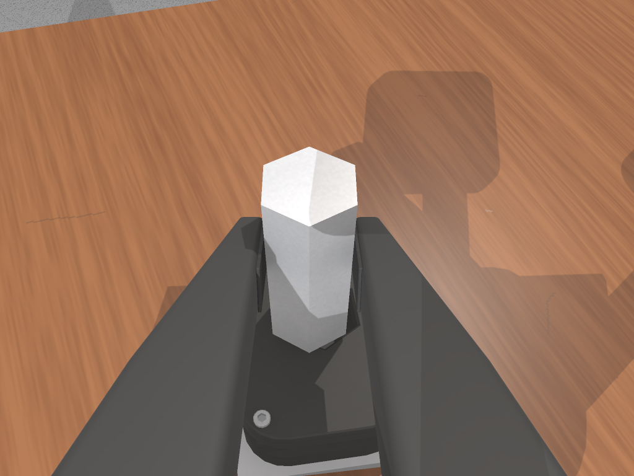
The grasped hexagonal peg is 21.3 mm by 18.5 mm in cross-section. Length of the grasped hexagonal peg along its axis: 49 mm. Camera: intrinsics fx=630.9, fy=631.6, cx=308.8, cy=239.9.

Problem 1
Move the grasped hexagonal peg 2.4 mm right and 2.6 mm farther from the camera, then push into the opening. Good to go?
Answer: Not yet. Roll the grasped hexagonal peg 8° counterclockwise, as seen from its tail end. Then make that move, and push it straight in.

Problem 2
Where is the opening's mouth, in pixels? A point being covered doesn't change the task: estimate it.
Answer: [318, 311]

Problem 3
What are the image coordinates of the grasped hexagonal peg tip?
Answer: [309, 315]

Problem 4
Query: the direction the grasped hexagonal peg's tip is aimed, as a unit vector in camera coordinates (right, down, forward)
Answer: [0.00, 0.62, 0.79]

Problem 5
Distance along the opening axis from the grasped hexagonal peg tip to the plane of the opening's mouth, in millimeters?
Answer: 1.9 mm

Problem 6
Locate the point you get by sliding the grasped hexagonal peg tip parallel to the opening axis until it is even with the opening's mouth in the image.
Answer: [309, 319]

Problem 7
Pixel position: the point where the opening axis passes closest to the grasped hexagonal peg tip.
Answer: [318, 307]

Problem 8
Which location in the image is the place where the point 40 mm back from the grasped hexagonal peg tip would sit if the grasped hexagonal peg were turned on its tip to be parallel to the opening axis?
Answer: [309, 215]
